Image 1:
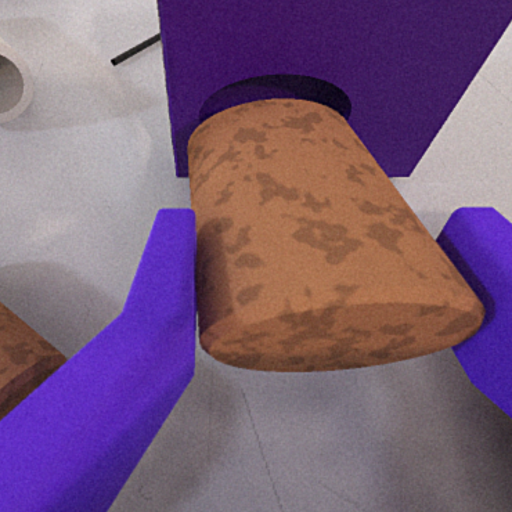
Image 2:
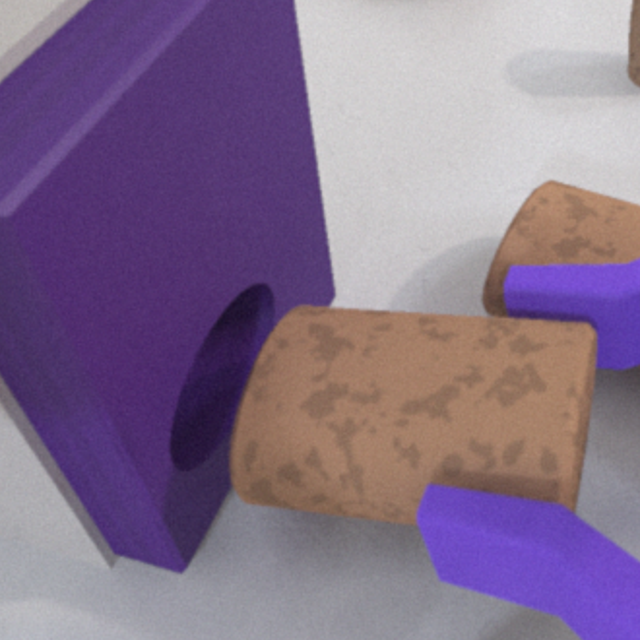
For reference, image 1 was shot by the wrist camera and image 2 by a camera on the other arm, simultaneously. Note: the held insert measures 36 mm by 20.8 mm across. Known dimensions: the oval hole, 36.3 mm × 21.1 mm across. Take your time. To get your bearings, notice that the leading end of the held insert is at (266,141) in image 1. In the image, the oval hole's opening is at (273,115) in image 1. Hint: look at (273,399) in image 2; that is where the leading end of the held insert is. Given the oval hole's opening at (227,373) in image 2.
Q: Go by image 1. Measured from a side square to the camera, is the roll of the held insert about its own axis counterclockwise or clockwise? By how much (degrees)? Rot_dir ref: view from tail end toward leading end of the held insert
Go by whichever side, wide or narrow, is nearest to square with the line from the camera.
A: 23° clockwise
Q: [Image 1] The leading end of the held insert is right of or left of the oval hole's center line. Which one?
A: Left
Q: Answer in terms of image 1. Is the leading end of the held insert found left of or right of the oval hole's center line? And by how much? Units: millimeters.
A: 2.5 mm left
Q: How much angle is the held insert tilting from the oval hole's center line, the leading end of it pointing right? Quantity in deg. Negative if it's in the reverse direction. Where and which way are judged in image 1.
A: -6
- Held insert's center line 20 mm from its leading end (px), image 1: (288,199)
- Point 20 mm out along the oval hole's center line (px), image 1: (285,174)
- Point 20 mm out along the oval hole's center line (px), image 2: (345,402)
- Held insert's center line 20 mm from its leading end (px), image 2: (396,411)
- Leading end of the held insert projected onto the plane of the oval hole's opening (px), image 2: (220,386)
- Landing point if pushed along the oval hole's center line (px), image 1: (262,117)
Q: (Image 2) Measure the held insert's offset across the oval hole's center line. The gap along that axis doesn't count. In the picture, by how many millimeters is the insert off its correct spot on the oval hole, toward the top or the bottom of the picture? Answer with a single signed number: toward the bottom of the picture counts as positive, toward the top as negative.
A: +2.2 mm
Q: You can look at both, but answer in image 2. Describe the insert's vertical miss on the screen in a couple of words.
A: Too far down
